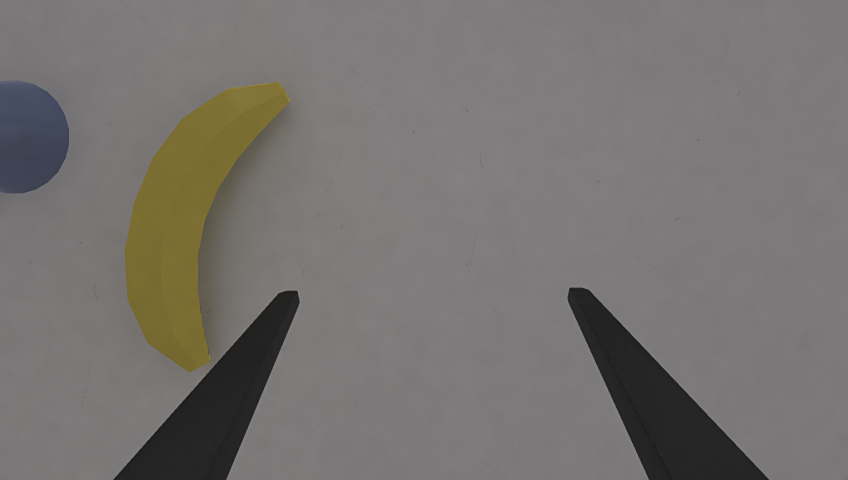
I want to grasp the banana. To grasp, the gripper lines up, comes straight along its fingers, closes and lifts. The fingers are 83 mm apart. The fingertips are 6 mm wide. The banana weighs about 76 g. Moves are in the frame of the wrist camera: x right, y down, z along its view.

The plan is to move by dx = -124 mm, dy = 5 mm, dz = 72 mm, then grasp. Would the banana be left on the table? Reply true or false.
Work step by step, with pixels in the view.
Open fingertips: (92, 286) and (259, 284)
Their height above the table: 8 mm
Way in: clear.
The fingers overlap it by 21 mm from their tips.
Width at the pads: 31 mm
Once gripped, the pads press on it head-on.
Weight: about 76 g
Center of mass: (187, 215)
The pads can hold that.
Answer: false
